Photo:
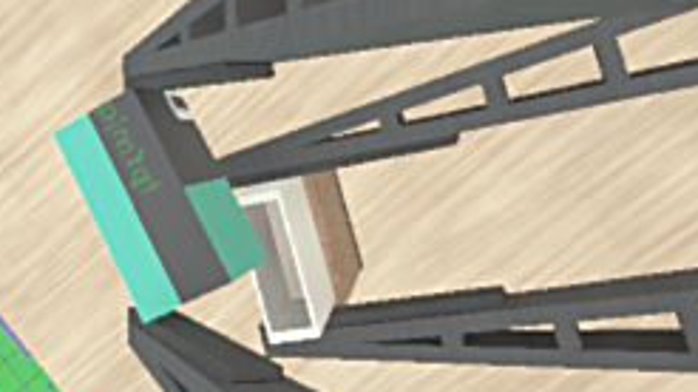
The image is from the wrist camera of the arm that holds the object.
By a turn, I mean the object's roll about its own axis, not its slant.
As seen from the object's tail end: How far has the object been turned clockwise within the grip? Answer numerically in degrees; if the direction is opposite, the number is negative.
-27

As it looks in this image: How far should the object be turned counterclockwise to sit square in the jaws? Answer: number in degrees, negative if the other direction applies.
-27

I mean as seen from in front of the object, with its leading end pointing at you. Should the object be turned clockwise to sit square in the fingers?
no
